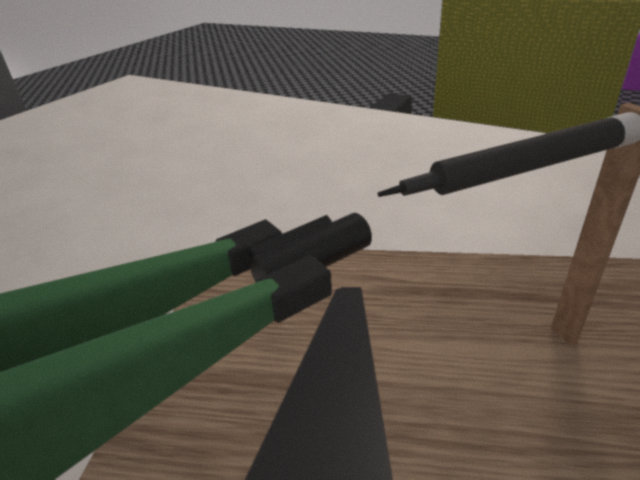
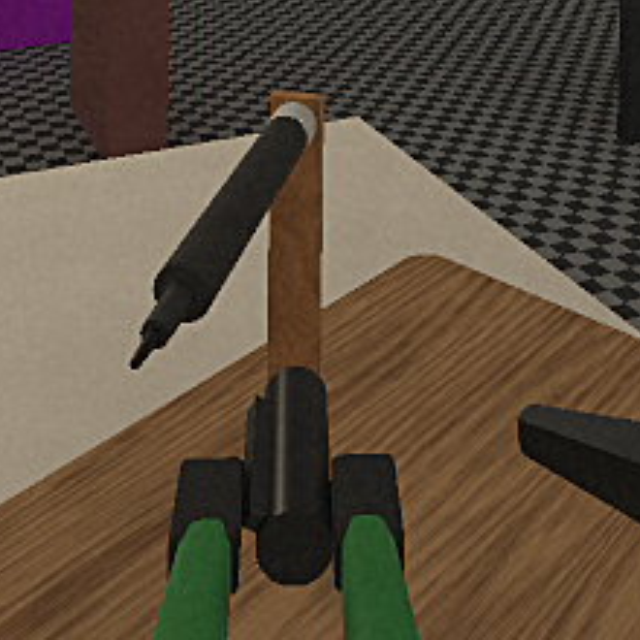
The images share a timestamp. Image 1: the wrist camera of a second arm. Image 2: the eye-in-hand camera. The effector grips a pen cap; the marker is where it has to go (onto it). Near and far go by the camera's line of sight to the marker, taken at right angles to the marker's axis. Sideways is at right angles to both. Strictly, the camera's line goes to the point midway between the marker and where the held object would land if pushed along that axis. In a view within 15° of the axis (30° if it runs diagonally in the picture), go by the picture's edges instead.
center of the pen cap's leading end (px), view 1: (360, 229)
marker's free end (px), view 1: (378, 194)
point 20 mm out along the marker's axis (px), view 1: (324, 208)
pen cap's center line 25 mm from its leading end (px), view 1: (276, 268)
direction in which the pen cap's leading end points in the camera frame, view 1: [0.81, -0.37, 0.46]
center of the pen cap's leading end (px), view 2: (295, 396)
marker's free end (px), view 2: (134, 364)
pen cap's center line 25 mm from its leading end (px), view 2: (294, 521)
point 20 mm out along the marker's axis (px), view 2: (84, 439)
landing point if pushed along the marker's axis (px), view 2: (329, 310)
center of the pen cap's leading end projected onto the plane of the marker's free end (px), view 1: (440, 206)

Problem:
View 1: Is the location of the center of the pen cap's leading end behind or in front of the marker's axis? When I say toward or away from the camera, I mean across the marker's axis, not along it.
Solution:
in front

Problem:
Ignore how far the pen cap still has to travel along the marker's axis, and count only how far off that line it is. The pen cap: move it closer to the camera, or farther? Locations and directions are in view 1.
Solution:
Farther

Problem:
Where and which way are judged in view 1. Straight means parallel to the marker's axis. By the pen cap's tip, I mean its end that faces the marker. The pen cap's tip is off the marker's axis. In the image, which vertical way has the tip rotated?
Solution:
Up

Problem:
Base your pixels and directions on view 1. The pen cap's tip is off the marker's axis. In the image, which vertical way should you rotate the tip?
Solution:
Down

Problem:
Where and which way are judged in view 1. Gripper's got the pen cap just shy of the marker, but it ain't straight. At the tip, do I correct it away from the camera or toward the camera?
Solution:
Toward

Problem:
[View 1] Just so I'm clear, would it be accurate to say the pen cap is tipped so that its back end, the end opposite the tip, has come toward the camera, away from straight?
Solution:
Yes

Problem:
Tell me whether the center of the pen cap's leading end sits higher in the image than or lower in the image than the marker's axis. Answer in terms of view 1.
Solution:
lower

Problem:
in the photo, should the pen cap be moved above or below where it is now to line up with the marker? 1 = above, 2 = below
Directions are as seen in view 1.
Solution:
1

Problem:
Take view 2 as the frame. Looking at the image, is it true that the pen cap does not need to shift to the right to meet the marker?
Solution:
Yes

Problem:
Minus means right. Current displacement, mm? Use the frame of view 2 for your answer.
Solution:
-25 mm
